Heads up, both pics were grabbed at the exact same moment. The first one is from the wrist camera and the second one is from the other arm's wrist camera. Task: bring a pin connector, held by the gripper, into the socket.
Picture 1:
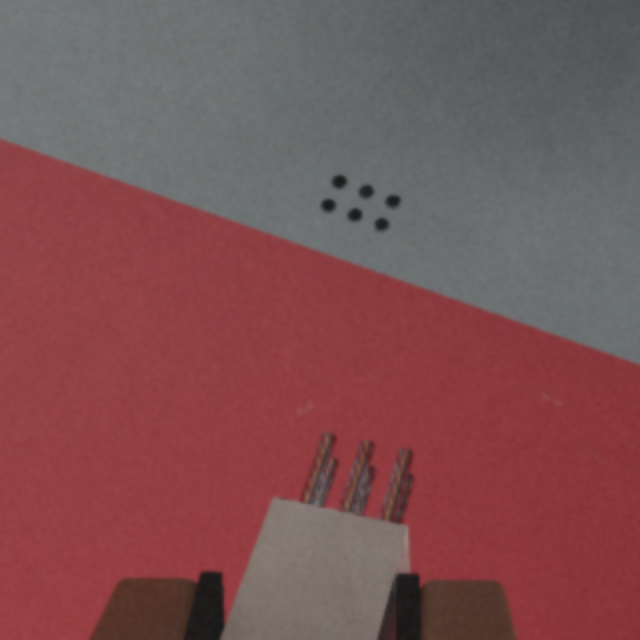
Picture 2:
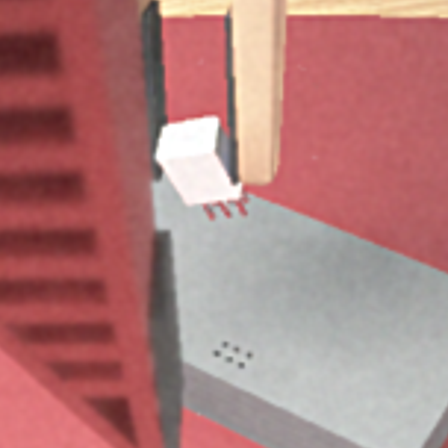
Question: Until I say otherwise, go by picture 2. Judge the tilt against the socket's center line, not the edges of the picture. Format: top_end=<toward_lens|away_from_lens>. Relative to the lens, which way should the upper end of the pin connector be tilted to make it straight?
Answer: top_end=away_from_lens
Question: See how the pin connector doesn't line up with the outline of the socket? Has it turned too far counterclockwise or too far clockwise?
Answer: counterclockwise
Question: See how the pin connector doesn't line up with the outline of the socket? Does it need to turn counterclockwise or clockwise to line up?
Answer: clockwise
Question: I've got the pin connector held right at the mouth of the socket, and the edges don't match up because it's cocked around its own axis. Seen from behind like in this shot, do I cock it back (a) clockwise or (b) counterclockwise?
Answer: a
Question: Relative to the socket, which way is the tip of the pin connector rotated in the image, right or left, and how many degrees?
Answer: Right, 19 degrees
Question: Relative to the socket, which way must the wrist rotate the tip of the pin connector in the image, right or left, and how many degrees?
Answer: Left, 19 degrees
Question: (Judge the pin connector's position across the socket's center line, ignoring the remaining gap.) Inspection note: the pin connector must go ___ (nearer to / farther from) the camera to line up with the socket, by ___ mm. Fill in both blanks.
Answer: Nearer to, 1.0 mm
